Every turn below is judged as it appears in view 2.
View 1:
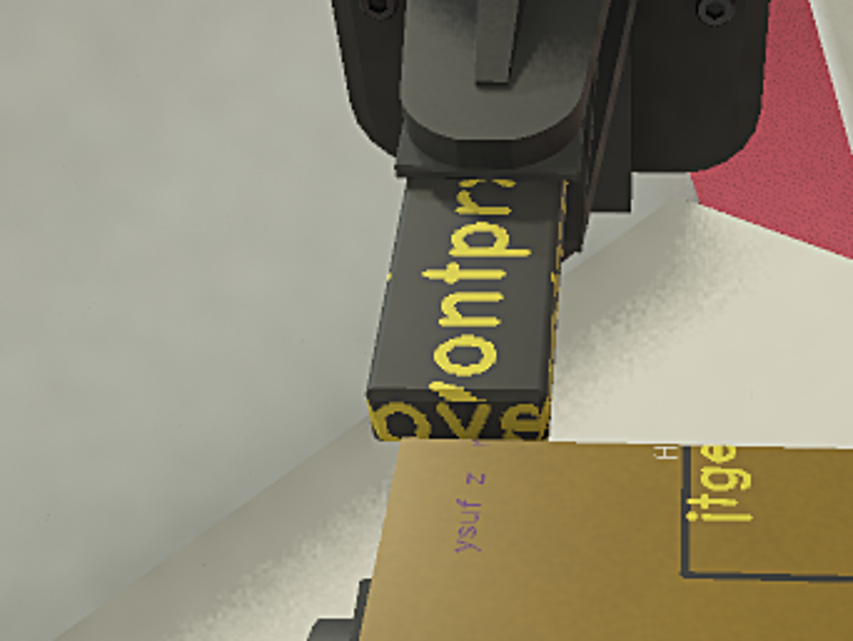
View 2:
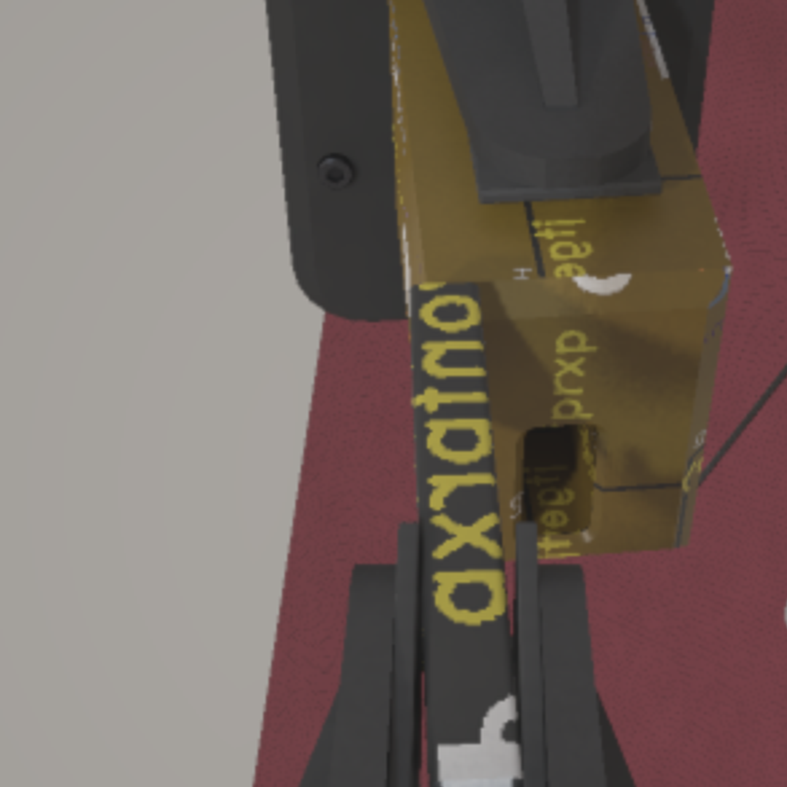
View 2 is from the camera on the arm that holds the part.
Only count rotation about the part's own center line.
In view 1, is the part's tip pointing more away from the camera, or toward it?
Toward
